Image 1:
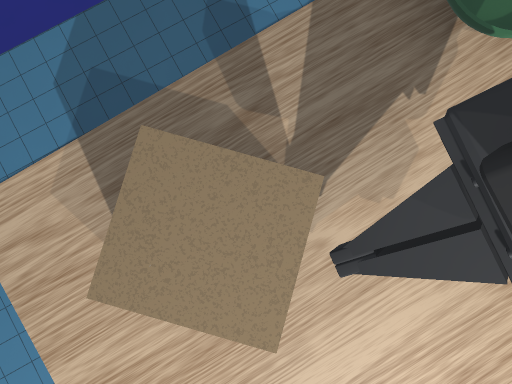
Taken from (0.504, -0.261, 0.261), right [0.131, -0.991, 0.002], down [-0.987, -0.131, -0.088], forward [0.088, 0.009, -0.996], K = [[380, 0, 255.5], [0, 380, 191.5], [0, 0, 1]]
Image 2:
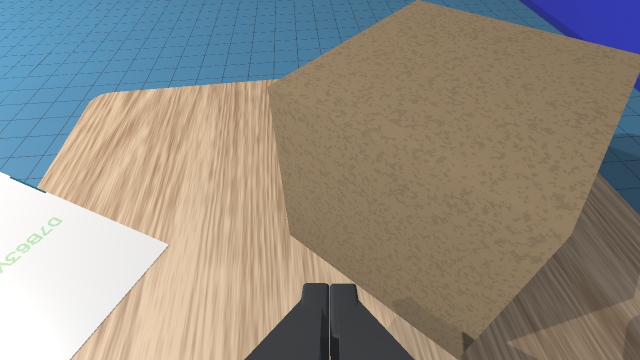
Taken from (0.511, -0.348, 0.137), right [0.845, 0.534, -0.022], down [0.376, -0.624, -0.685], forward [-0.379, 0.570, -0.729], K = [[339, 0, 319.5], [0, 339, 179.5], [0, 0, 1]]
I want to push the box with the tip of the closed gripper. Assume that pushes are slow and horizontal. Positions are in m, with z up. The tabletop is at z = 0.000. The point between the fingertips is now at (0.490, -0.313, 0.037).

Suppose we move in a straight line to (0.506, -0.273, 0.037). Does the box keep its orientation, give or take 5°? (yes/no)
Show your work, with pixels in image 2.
The push goes from (329, 309) to (430, 237).
In image 2, it goes mostly right.
The center of mass is at (435, 161). Projected to the push's height, it's at (433, 167).
The push's line passes below the center of mass.
Pushing right, below the center of mass, turns it counterclockwise.
Answer: no
